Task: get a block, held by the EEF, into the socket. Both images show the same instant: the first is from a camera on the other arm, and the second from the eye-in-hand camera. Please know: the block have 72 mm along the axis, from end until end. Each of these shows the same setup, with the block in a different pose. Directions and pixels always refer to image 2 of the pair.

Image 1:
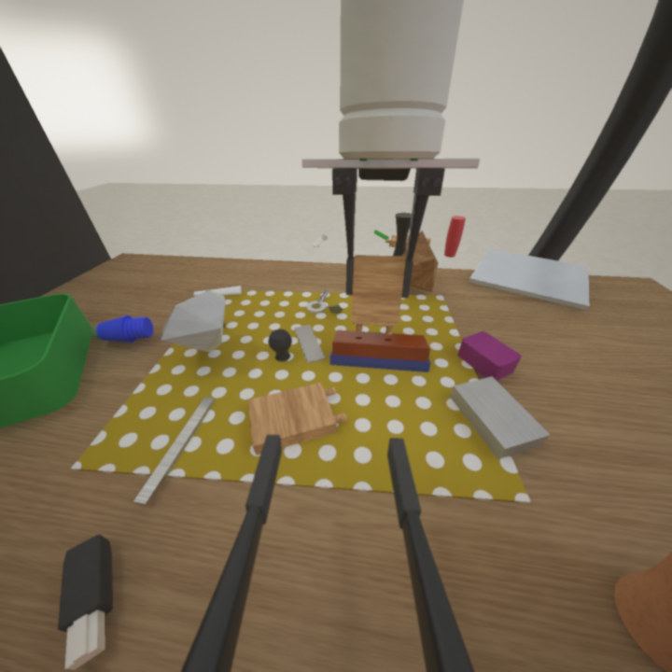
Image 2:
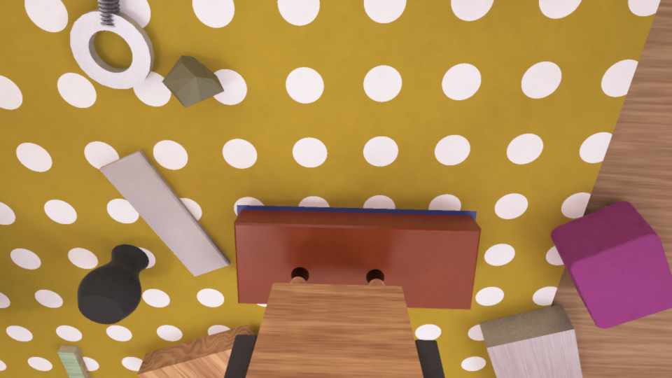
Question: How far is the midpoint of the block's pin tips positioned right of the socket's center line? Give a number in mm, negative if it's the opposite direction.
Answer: 0.0
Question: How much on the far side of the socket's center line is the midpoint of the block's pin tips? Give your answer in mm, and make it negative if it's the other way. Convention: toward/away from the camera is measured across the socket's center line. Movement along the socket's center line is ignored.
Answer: 0.0
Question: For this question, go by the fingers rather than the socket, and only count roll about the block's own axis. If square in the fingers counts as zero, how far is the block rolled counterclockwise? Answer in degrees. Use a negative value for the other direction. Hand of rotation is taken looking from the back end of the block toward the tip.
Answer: 0
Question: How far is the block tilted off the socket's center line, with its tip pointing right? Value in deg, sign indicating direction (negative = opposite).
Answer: 0
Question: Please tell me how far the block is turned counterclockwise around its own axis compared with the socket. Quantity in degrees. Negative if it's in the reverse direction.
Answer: 0
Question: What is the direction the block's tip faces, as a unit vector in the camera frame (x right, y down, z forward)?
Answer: [0.02, -0.31, 0.95]
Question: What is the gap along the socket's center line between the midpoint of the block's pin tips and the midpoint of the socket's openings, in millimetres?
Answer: 5.9 mm

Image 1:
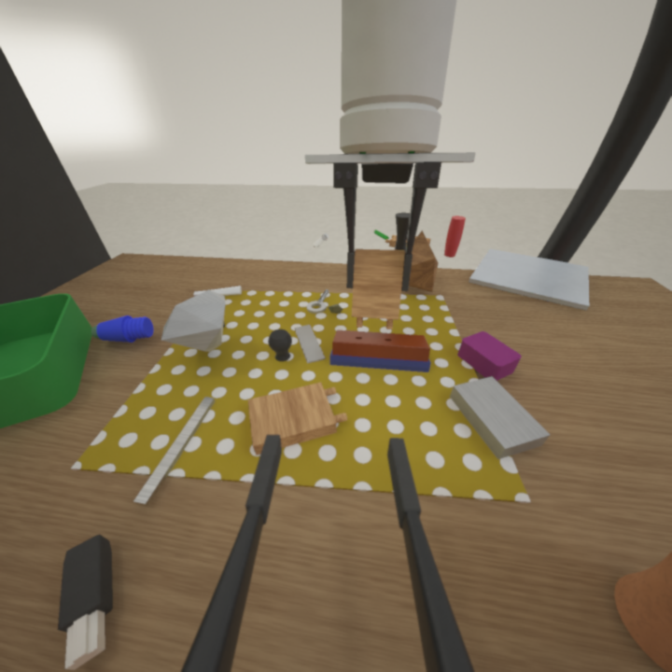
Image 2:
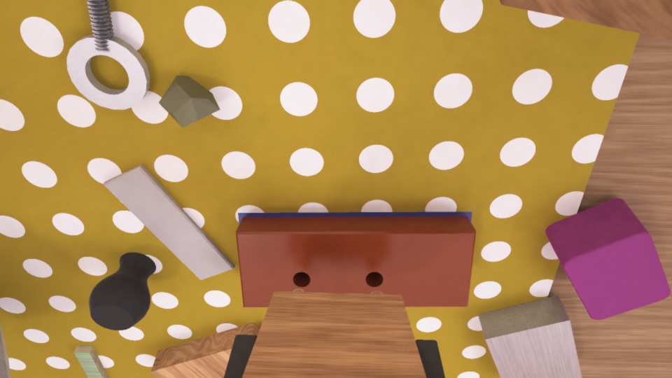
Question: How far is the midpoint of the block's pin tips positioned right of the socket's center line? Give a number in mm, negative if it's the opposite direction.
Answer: 0.0
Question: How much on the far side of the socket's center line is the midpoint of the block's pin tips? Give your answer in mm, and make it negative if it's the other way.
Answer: 0.2
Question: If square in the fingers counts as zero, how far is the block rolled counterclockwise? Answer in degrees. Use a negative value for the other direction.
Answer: 0
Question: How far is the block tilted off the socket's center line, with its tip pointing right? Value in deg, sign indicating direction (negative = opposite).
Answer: 0
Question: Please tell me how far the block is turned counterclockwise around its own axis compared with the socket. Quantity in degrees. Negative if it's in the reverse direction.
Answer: -2
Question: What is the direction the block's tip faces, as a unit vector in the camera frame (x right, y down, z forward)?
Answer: [0.02, -0.19, 0.98]
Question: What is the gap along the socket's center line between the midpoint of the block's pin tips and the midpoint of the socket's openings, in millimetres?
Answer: 11.2 mm

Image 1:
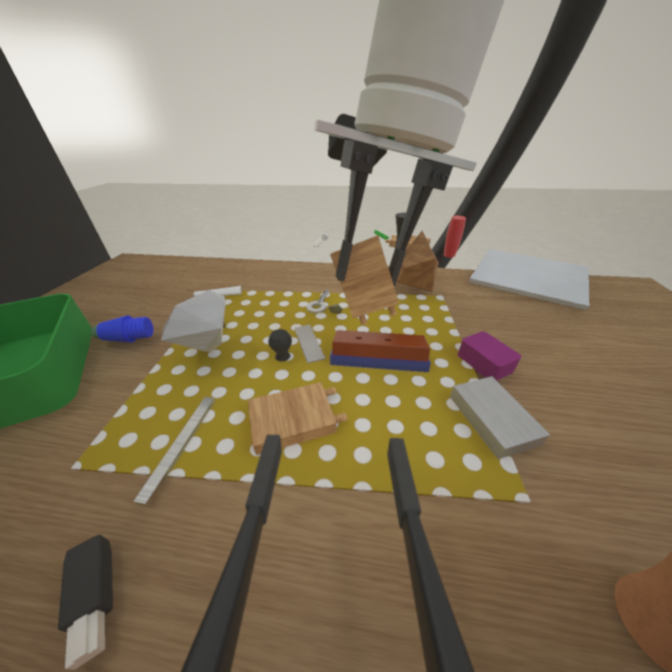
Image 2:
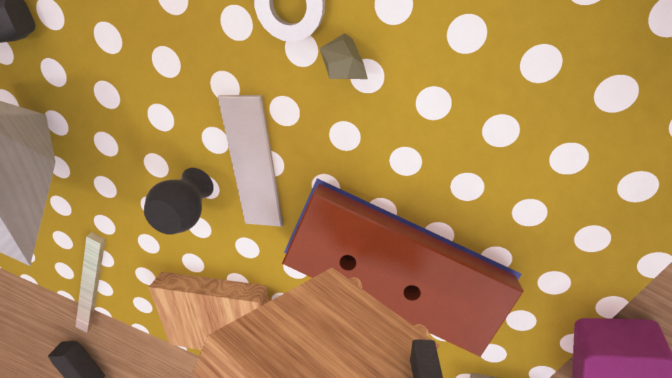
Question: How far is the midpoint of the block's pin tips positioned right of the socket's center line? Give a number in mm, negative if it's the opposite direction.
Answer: 3.5
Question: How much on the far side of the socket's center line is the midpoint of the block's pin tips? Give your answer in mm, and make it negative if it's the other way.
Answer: 1.3
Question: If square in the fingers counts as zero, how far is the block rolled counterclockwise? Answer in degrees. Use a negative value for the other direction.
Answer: -26
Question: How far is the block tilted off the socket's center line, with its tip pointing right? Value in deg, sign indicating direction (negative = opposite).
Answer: 21
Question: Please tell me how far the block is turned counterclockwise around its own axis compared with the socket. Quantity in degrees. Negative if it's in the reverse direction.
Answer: -1
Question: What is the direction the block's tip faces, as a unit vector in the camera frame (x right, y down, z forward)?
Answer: [0.47, -0.11, 0.88]
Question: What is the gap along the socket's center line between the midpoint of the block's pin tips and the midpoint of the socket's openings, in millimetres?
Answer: 20.2 mm

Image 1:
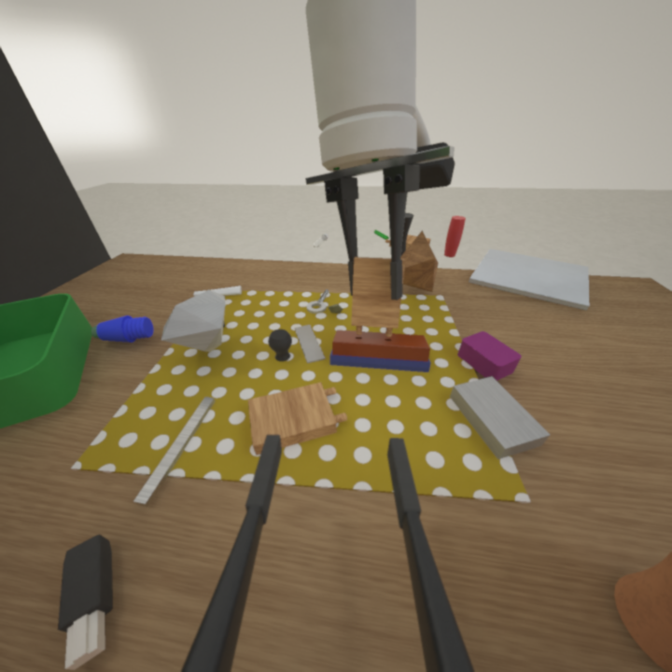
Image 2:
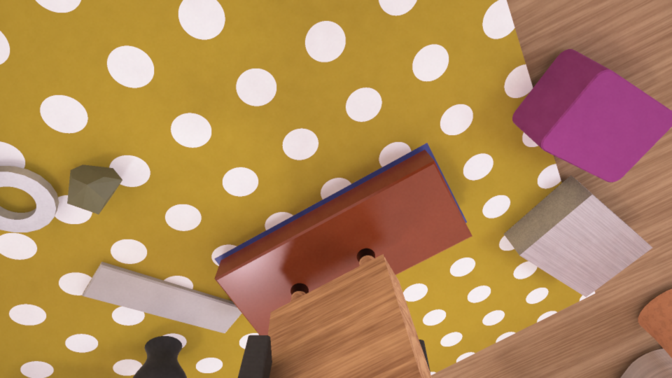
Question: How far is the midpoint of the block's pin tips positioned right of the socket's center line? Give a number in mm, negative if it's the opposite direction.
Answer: 0.0
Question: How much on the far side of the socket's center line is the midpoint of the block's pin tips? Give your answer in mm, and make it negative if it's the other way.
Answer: 0.0
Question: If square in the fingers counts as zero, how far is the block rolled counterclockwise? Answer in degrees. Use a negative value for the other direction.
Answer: 31
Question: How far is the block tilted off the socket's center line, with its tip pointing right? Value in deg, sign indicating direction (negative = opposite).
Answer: 0
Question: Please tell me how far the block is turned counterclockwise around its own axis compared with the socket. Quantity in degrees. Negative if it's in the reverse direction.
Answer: 0
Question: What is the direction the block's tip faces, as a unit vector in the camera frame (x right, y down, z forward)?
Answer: [-0.06, -0.36, 0.93]
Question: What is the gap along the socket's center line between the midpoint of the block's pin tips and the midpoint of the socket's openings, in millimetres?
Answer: 4.0 mm

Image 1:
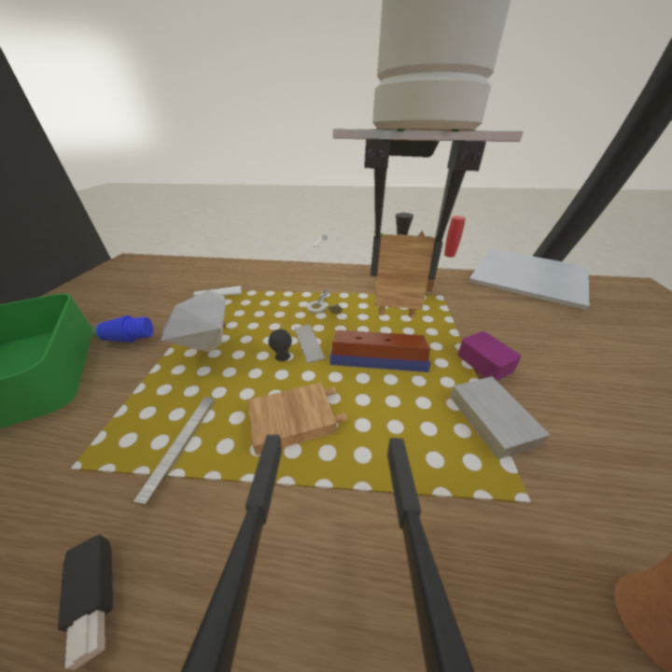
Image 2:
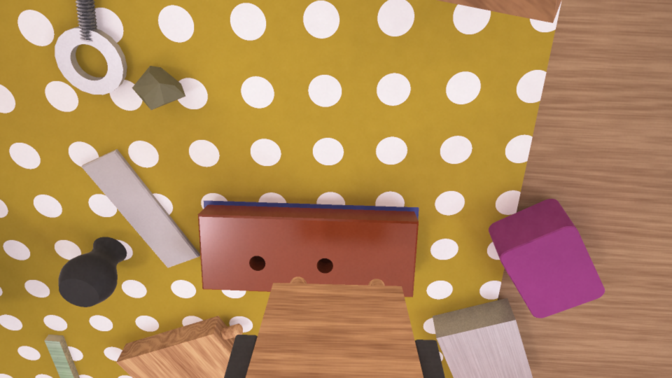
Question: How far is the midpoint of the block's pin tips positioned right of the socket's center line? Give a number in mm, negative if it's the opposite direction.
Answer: 19.3
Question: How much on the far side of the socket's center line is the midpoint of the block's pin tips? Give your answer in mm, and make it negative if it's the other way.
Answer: -7.0
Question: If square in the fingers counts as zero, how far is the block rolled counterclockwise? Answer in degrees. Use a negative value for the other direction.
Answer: 0
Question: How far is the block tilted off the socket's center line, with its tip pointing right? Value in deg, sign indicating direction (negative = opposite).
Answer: -2
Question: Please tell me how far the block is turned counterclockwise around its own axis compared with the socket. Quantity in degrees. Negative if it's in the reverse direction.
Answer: 0
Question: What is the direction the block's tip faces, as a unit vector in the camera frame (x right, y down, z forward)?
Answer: [0.02, -0.31, 0.95]
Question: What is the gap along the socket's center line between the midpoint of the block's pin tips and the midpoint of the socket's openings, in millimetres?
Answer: 23.4 mm

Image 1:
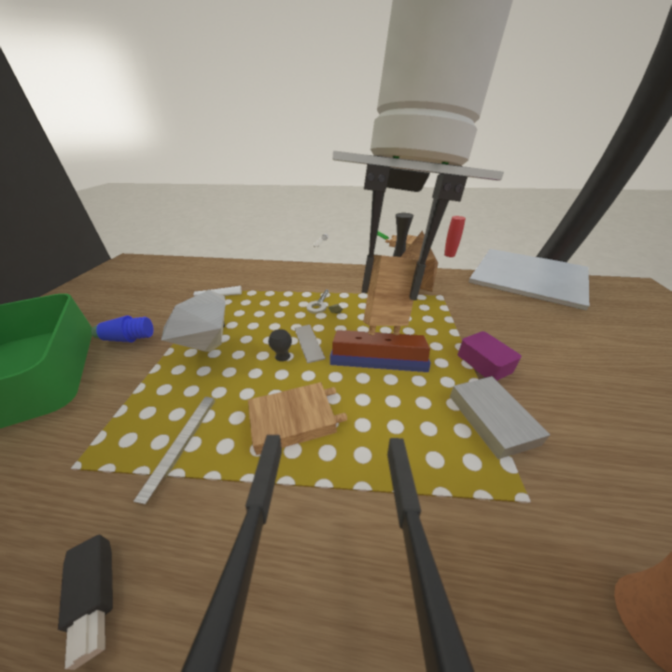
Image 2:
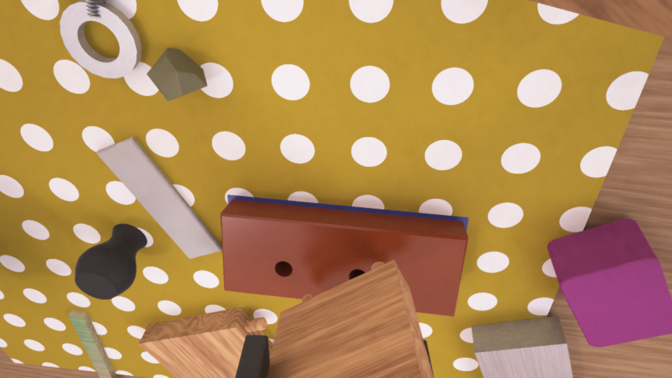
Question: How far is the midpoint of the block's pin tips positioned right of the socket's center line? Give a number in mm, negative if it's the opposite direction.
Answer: 9.6
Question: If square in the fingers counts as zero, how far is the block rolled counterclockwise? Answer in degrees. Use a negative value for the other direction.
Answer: 29
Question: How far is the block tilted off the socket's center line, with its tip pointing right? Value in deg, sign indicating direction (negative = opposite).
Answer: -5
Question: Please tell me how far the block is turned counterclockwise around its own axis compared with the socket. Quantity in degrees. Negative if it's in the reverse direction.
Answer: 31
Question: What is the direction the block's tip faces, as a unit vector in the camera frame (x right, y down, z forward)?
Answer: [0.02, -0.31, 0.95]
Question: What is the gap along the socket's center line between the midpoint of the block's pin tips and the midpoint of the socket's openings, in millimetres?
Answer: 5.6 mm
